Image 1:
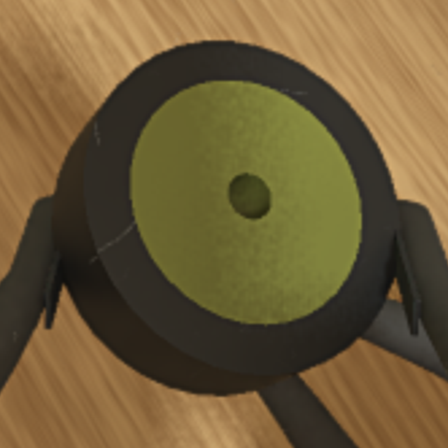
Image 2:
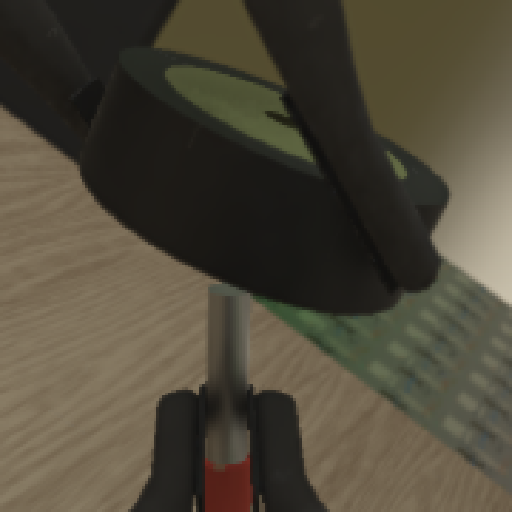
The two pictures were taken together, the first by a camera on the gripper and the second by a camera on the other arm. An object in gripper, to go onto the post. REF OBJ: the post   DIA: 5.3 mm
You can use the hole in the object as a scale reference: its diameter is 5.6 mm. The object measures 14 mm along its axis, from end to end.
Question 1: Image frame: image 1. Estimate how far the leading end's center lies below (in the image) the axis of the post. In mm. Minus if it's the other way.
+1.4
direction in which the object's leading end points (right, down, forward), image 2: [-0.38, 0.88, 0.27]
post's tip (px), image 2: (229, 289)
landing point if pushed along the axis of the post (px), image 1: (198, 235)
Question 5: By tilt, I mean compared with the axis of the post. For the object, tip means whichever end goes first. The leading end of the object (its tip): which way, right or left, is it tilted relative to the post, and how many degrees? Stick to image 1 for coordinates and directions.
Left, 17°
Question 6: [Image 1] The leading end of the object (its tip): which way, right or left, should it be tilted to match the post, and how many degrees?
Right, 17°
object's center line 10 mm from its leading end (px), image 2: (273, 151)
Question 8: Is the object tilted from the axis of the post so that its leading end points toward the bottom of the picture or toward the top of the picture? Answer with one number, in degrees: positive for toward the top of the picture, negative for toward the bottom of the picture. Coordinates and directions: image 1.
-13
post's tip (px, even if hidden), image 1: (173, 224)
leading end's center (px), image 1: (204, 231)
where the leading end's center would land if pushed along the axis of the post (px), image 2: (237, 297)
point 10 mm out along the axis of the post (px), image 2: (231, 207)
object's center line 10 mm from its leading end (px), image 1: (236, 206)
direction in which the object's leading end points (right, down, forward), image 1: [-0.38, 0.45, 0.81]
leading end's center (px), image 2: (239, 228)
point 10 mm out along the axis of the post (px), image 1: (179, 218)
